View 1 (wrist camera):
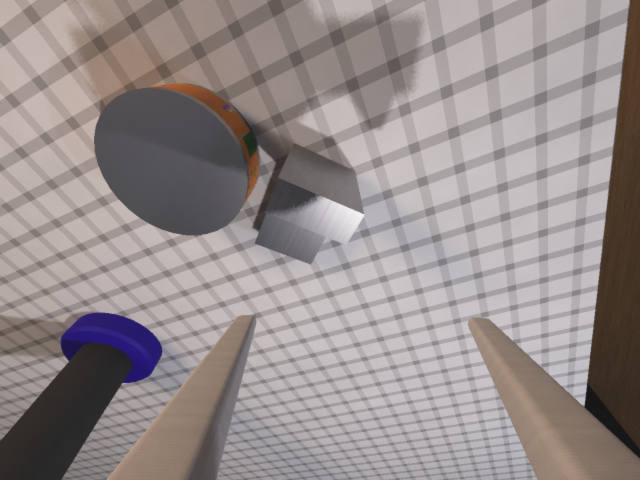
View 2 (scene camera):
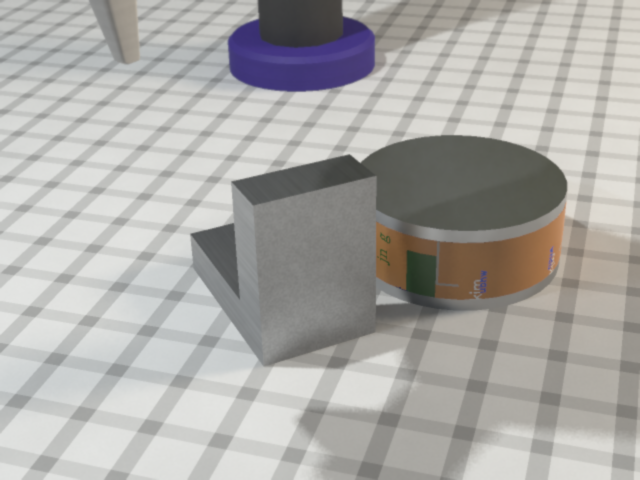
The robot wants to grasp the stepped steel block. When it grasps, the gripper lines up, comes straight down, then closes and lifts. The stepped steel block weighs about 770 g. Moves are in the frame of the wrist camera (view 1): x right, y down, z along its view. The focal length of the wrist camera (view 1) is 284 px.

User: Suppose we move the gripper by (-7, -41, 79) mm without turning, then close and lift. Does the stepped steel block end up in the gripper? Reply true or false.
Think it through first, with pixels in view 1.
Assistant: Open fingertips: (272, 218) and (390, 217)
Their height above the table: 33 mm
Way in: clear.
The fingers overlap it by 32 mm from their tips.
They meet a corner or a slope.
That's too steep for friction to hold.
Answer: false

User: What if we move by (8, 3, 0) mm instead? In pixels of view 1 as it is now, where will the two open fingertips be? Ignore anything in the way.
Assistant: (279, 326) and (492, 329)

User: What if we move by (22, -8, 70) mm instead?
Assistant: (319, 273) and (443, 273)

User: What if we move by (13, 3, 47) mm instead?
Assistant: (302, 300) and (446, 301)

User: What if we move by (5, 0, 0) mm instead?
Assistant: (270, 318) and (483, 321)
